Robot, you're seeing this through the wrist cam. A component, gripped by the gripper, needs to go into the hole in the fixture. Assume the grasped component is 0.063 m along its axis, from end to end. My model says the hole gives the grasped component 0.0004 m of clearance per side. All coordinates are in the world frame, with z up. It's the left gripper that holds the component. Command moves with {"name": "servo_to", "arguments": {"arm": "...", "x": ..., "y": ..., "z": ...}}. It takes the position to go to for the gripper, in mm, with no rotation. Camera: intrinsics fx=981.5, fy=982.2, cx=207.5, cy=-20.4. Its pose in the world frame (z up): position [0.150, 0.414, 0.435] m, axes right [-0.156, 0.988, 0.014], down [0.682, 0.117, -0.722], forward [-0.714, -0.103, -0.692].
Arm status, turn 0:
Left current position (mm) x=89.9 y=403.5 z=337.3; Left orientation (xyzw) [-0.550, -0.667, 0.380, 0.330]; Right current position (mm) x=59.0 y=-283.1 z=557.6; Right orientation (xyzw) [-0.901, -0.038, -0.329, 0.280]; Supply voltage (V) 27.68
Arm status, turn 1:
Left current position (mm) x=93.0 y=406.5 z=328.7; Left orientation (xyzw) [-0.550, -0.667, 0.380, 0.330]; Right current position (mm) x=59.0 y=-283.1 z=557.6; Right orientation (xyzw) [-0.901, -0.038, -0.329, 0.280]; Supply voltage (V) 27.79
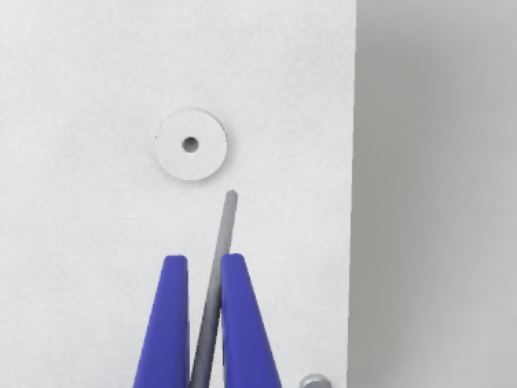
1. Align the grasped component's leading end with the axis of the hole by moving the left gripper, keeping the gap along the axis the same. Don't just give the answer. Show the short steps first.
Now at x=93.0 y=406.5 z=328.7
Move by x=0.0 y=-6.6 z=1.4
x: 93.0 + 0.0 = 93.0
y: 406.5 - 6.6 = 399.9
z: 328.7 + 1.4 = 330.1
Final answer: {"name": "servo_to", "arguments": {"arm": "left", "x": 93.0, "y": 399.9, "z": 330.1}}

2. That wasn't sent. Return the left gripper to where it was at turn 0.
{"name": "servo_to", "arguments": {"arm": "left", "x": 89.9, "y": 403.5, "z": 337.3}}
